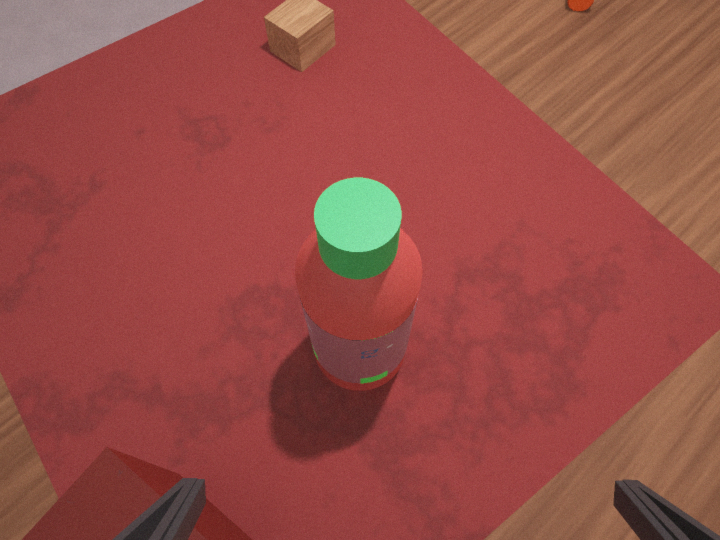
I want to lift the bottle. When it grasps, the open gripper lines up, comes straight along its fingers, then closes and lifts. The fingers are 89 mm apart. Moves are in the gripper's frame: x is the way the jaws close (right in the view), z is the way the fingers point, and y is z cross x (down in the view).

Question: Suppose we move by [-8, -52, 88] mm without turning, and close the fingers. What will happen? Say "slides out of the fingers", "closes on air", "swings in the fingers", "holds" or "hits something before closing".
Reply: holds
